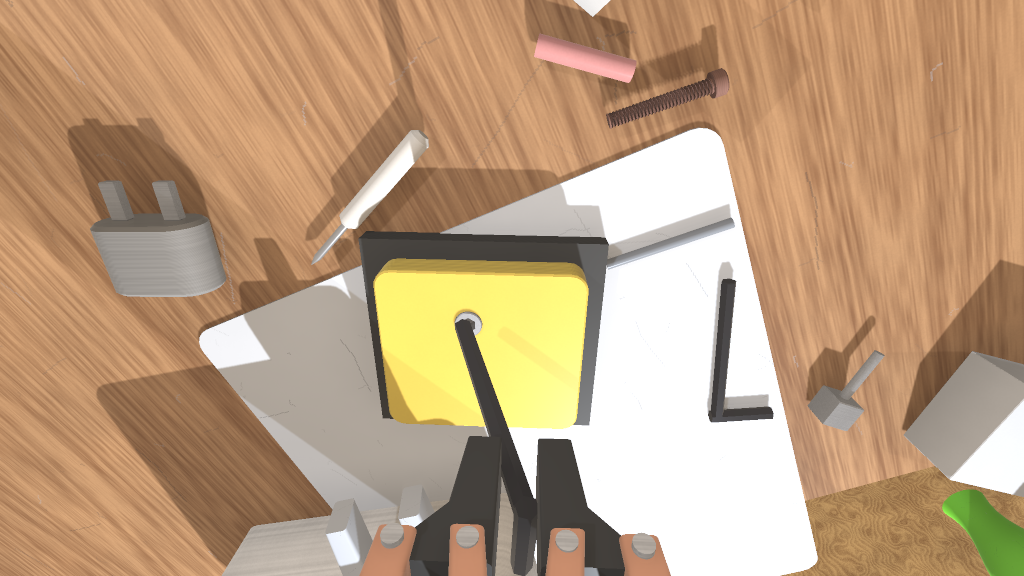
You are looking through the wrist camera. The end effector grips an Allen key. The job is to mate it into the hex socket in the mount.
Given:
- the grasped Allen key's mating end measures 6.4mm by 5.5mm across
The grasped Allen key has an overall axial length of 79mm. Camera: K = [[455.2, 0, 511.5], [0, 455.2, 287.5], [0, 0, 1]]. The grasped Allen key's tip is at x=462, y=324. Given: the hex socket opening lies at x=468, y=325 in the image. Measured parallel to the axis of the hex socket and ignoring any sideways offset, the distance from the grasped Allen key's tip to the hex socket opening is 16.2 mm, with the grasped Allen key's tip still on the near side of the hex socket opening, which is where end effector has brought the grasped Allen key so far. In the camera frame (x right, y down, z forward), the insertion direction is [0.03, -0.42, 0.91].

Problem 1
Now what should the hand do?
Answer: Swing the Allen key's back end 21 deg left and 6 deg toward the camera, pivoting on its leading end. Shift the Allen key 2.3 mm right and 9.0 mm away from the camera. Then guide it straight in.

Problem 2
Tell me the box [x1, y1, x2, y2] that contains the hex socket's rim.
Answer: [460, 318, 475, 331]

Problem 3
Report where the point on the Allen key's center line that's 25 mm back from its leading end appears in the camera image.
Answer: x=477, y=371

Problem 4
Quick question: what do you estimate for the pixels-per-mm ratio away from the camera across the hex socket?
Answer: 2.1

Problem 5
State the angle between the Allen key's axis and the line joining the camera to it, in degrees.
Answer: 41 deg

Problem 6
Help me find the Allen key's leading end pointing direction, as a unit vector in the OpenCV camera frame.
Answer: [-0.30, -0.56, 0.78]

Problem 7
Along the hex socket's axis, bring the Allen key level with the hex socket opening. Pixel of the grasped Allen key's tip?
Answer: x=467, y=305

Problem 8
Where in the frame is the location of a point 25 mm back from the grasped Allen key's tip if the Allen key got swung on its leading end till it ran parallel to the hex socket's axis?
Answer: x=451, y=362

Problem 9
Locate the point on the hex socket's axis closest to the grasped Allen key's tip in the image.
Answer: x=462, y=346
